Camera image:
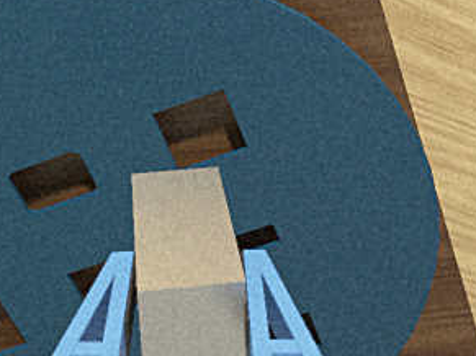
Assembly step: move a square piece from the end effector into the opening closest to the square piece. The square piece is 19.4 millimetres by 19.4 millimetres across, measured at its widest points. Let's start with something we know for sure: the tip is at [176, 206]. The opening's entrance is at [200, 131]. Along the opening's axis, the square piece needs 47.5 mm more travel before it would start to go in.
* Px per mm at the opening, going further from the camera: 2.9
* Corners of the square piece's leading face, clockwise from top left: [131, 174], [217, 166], [219, 236], [136, 244]
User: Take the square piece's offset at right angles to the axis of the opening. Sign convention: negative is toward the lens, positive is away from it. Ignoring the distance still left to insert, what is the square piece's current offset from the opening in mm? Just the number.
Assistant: -10.3
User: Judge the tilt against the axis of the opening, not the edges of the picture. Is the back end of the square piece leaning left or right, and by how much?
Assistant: Right, 3°
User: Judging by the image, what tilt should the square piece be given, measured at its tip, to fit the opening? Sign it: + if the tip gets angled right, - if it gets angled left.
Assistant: 3°
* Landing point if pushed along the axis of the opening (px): [172, 103]
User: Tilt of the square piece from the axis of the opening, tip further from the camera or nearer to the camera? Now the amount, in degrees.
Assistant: Further, 1°
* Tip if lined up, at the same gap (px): [212, 239]
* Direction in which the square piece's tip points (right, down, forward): [-0.10, -0.38, 0.92]
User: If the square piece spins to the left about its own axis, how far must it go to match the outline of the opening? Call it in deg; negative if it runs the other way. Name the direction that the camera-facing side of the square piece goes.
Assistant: 19
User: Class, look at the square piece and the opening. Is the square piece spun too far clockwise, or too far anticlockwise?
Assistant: clockwise
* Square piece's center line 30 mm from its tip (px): [189, 300]
